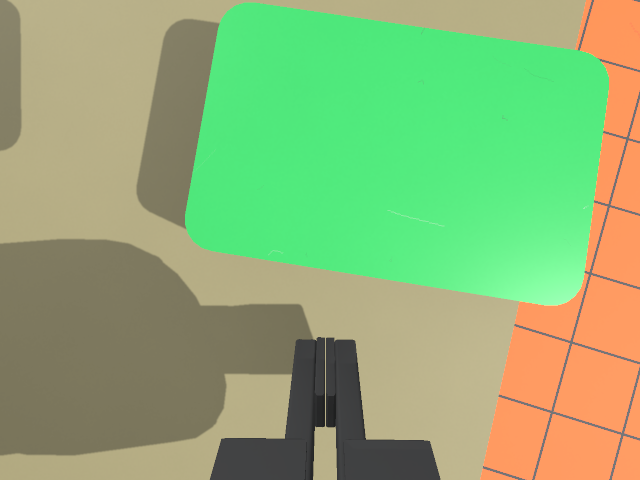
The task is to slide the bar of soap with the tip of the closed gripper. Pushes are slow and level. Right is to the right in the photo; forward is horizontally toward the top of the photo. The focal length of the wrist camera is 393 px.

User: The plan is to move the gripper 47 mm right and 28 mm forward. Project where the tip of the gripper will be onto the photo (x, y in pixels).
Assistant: [504, 243]

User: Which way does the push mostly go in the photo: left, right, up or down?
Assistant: right

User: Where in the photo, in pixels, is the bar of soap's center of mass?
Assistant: [387, 164]

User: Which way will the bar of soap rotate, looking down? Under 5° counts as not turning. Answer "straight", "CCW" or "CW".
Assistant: CCW
